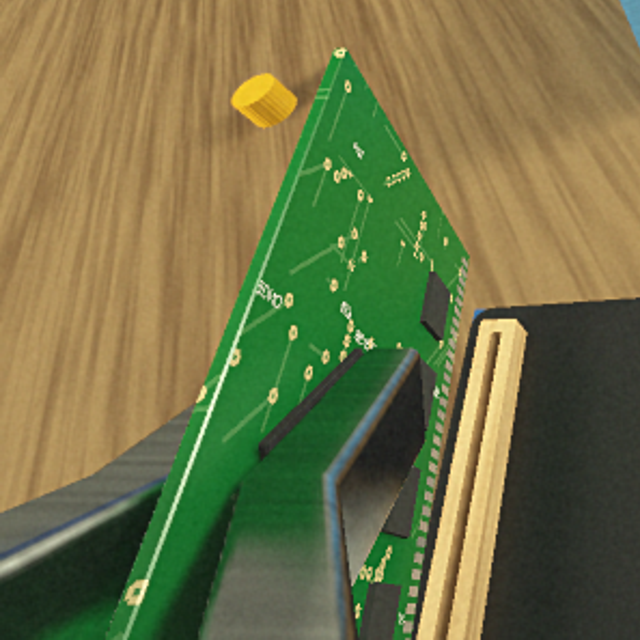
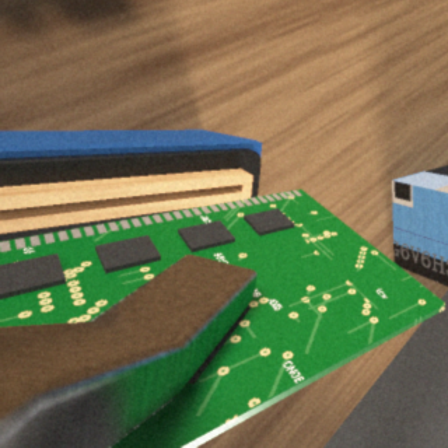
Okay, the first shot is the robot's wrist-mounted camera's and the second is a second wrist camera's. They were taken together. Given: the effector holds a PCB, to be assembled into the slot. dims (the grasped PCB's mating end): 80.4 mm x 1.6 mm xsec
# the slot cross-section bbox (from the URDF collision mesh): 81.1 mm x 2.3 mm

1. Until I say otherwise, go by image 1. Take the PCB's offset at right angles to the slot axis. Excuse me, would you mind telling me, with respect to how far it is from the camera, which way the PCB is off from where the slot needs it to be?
Too far from the camera
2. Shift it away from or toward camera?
Toward
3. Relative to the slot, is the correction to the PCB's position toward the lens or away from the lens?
Toward the lens
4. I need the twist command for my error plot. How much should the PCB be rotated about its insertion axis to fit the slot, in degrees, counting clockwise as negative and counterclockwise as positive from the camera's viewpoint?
-3°
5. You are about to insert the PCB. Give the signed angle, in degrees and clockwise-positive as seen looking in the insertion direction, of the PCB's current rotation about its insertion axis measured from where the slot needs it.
-3°
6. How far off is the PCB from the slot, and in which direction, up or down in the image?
9.6 mm up
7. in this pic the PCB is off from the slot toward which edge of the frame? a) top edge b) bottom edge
a
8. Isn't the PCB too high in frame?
Yes
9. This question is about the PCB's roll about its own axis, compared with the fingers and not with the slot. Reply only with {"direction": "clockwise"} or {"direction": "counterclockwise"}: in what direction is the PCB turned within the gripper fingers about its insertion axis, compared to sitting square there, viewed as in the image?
{"direction": "counterclockwise"}
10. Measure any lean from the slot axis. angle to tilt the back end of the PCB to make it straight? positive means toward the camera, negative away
-7°
